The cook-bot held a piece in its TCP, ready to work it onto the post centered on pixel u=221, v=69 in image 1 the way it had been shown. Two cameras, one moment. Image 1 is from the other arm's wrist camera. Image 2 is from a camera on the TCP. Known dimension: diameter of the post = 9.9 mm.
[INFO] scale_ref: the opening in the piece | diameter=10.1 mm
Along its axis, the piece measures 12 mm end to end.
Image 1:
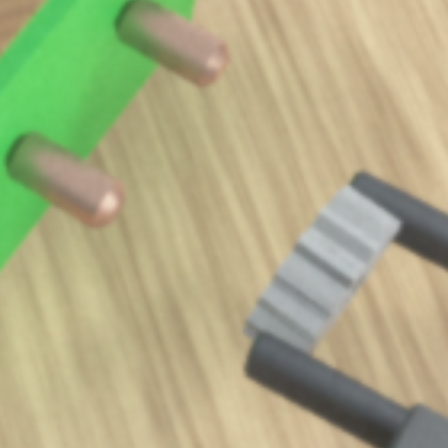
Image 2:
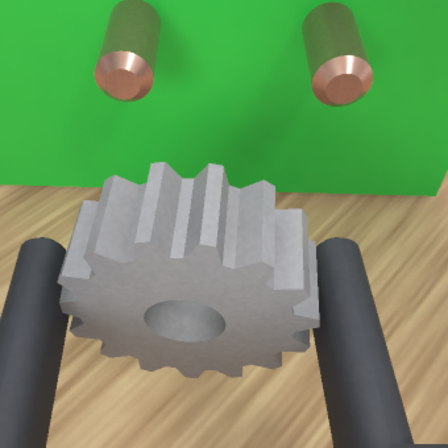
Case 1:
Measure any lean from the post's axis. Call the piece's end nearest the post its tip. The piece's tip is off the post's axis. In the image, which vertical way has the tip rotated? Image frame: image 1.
Up
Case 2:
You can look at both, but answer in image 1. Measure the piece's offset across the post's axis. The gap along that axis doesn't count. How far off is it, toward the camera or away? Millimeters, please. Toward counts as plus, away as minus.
+7 mm
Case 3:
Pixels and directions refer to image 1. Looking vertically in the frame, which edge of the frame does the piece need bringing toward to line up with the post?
The top edge
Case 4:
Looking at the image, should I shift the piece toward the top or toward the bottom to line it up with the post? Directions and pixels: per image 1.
Shift it toward the top of the image.
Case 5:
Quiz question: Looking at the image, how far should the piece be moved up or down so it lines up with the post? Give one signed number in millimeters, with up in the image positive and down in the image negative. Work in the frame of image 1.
+23 mm
